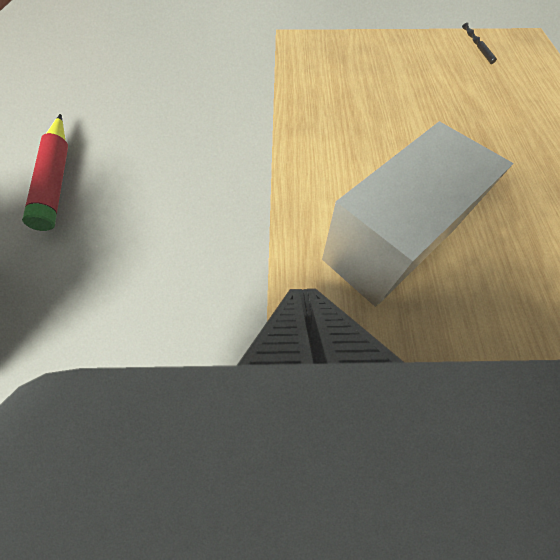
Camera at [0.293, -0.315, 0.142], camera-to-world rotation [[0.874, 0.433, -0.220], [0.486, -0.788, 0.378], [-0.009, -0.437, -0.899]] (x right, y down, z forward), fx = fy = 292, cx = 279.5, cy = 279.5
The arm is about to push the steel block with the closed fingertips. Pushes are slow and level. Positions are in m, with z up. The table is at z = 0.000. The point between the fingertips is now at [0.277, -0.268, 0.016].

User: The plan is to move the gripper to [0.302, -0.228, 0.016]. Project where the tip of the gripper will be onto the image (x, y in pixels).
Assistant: [384, 261]

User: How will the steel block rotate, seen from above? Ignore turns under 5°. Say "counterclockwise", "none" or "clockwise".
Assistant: counterclockwise

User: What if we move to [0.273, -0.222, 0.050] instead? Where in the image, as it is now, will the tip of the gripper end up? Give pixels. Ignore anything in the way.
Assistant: [348, 180]
